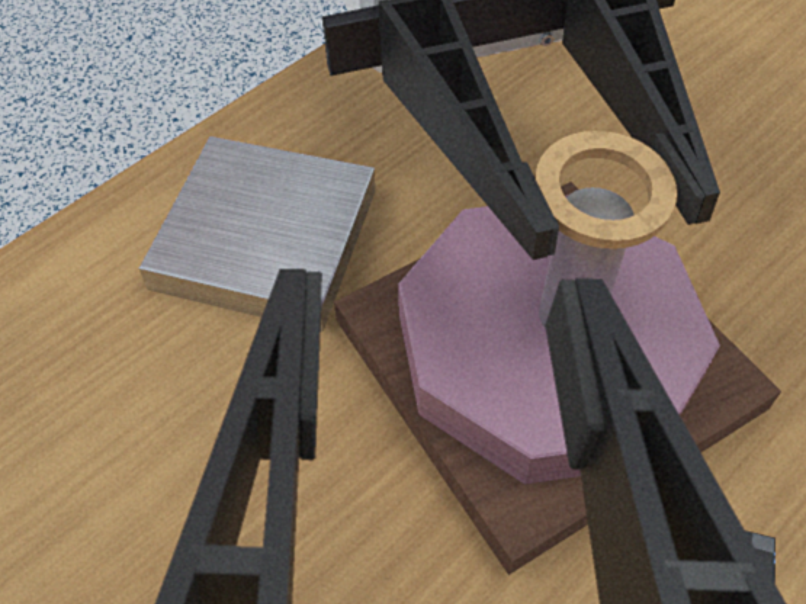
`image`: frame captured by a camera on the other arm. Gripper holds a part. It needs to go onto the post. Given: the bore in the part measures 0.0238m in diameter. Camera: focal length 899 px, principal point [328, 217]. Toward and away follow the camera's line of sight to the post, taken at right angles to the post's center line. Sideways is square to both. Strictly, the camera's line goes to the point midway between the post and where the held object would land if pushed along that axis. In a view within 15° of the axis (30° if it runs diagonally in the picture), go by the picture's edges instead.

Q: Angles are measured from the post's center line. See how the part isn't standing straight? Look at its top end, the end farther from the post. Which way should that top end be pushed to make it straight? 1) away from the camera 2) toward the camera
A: 1
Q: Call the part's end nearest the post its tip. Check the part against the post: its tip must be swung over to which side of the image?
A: Right
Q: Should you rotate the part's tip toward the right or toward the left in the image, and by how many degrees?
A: Toward the right, 2.8°
